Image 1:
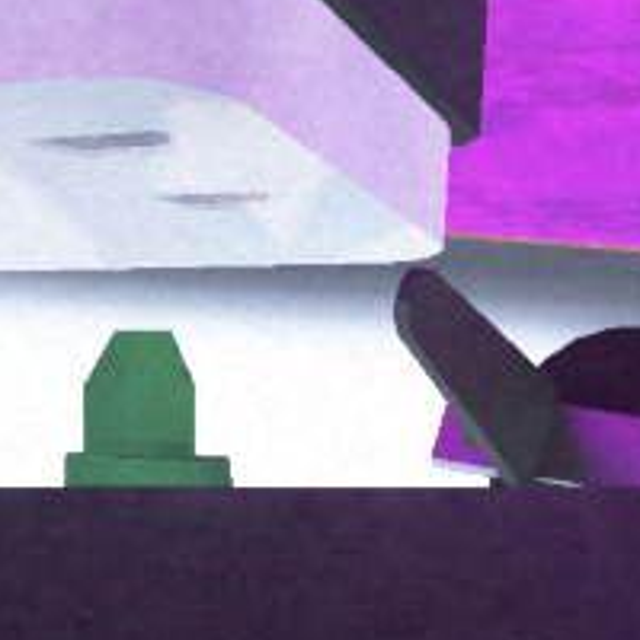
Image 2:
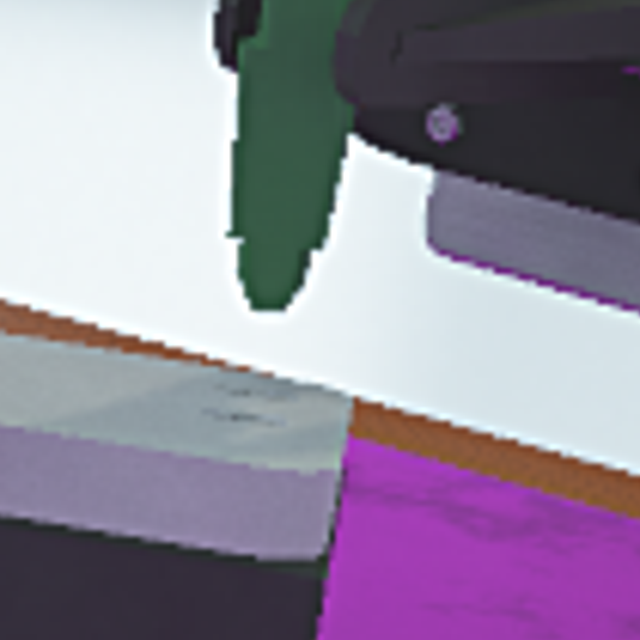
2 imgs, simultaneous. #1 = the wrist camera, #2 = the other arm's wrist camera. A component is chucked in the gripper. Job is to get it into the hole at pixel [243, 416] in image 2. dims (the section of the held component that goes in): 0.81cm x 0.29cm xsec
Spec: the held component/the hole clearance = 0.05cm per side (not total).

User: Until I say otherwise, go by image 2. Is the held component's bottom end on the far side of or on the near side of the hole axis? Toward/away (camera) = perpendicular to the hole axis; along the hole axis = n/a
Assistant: Far side

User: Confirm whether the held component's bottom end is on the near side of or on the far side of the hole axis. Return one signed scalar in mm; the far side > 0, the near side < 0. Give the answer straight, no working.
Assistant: 9.1

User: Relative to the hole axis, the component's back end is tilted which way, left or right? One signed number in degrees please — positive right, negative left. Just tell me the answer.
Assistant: -1

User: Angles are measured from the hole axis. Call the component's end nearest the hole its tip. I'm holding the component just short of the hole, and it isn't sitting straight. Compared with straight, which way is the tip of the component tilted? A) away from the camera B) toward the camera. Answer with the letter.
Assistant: A

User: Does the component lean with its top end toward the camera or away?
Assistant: toward
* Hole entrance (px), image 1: (213, 201)
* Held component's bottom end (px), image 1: (146, 329)
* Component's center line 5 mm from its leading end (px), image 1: (146, 408)
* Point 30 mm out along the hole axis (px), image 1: (185, 635)
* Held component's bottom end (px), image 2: (266, 311)
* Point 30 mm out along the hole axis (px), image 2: (286, 133)
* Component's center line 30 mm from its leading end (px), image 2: (305, 34)
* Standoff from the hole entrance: 10.3 mm
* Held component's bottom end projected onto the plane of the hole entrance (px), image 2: (253, 401)
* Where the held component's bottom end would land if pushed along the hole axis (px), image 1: (157, 169)
